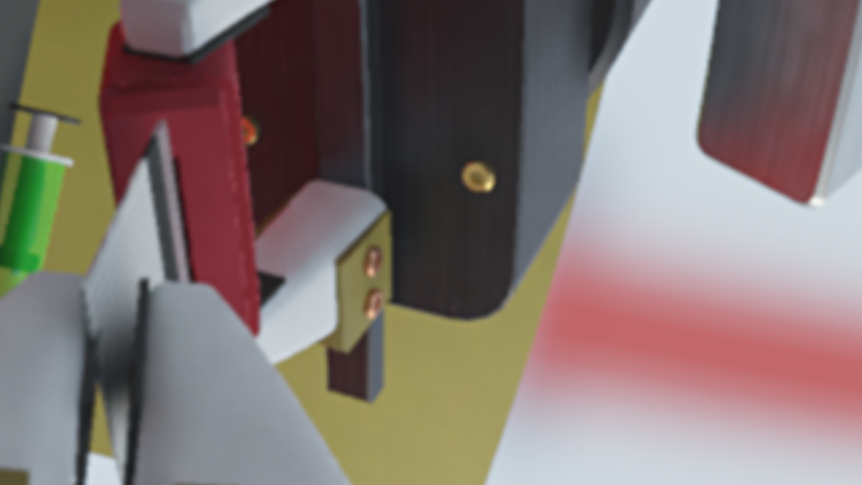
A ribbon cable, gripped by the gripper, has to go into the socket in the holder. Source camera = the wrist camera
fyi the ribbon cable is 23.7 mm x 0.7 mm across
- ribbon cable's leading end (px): [176, 218]
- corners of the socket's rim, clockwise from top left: [166, 158], [176, 157], [200, 327], [191, 328]
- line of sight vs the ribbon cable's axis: 30°
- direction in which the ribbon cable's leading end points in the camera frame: [0.18, -0.38, 0.91]
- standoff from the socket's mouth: 0.33 cm
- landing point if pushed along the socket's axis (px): [176, 202]

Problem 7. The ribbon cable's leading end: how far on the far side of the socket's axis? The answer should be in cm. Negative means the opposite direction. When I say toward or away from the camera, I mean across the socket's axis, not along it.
-0.62

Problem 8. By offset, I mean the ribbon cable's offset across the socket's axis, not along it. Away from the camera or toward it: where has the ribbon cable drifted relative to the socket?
Toward it

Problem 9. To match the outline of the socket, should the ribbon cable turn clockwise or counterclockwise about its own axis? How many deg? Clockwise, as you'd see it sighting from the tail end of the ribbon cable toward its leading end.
clockwise, 1°

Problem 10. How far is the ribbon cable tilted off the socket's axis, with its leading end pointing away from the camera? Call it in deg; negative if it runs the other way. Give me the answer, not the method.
5

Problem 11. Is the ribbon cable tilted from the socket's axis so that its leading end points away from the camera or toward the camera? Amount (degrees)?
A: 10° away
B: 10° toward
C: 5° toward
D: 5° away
D

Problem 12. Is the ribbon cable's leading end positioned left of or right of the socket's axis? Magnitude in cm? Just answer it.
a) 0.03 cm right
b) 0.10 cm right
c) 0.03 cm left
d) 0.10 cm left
d

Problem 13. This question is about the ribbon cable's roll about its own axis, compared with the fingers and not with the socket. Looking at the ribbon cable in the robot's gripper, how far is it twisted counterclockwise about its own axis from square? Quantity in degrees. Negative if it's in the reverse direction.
13
